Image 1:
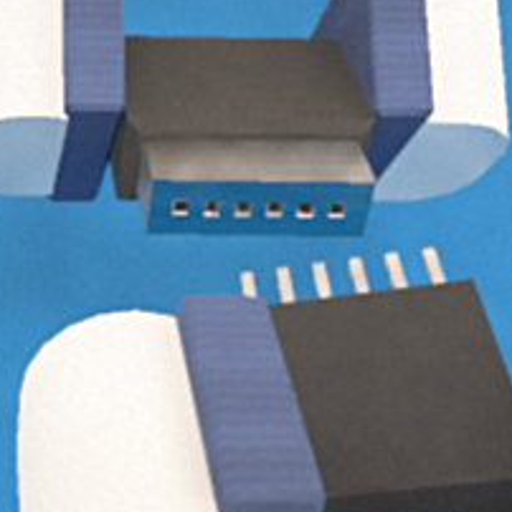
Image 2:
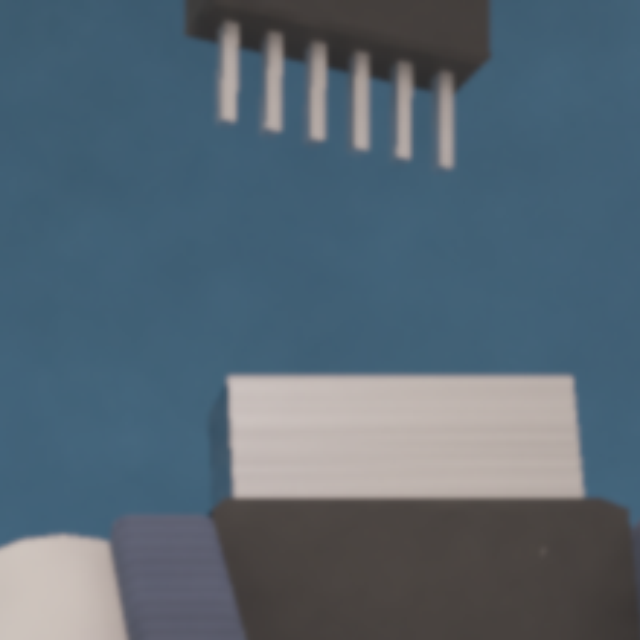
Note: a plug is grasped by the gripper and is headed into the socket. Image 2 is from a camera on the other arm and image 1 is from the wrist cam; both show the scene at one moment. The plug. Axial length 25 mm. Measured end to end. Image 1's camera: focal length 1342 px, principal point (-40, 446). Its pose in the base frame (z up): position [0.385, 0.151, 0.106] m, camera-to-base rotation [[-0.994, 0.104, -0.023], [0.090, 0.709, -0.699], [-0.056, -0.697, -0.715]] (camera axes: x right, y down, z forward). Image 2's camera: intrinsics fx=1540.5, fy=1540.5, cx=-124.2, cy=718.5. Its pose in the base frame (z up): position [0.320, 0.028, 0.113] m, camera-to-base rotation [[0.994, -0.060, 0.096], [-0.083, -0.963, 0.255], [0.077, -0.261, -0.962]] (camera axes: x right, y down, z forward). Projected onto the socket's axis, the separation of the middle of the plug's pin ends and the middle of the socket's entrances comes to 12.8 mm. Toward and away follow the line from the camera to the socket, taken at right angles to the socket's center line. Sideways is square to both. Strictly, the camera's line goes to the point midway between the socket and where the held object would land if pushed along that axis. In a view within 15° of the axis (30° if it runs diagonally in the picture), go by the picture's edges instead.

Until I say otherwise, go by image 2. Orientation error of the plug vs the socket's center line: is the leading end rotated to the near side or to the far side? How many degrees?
Near side, 2 deg
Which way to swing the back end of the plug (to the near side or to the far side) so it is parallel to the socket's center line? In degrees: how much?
Near side, 2 deg
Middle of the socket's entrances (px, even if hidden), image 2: (384, 397)
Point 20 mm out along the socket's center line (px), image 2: (361, 61)
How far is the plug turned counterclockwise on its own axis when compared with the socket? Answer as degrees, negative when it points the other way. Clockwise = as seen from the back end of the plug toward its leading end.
13
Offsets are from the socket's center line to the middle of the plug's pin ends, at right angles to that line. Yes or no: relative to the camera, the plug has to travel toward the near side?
No
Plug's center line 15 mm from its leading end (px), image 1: (369, 398)
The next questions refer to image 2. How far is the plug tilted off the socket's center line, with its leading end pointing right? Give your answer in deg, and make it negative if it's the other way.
-4
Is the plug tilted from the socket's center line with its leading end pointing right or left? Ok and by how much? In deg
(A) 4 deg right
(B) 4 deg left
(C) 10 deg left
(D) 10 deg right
B
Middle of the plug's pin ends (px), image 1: (336, 265)
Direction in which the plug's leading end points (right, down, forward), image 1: [0.07, -0.67, 0.74]
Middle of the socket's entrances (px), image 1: (259, 208)
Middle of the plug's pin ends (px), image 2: (335, 147)
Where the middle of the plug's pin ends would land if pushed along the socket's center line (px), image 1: (301, 174)
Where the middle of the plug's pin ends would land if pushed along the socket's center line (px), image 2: (350, 372)
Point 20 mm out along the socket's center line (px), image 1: (309, 361)
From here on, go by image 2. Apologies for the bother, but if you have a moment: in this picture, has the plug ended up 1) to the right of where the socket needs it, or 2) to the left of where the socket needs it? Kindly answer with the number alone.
2
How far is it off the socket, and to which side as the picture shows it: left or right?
1.6 mm to the left
